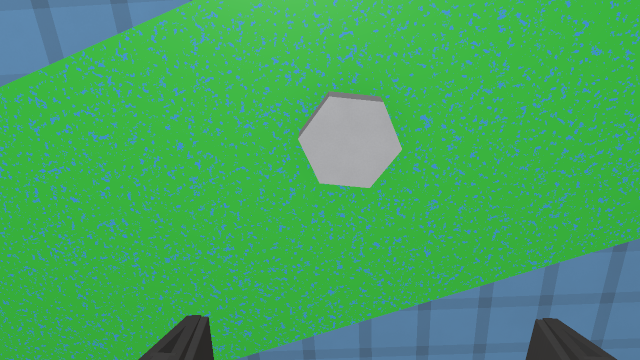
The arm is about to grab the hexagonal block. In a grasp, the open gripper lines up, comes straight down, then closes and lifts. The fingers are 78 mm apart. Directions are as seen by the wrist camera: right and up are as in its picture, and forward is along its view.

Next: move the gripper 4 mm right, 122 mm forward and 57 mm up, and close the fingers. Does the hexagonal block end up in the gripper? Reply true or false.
false

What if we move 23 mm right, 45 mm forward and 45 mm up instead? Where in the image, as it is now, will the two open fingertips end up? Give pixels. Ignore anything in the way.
(310, 165) and (531, 166)

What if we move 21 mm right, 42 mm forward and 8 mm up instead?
(302, 271) and (529, 273)

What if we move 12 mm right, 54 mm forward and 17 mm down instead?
(282, 331) and (490, 333)
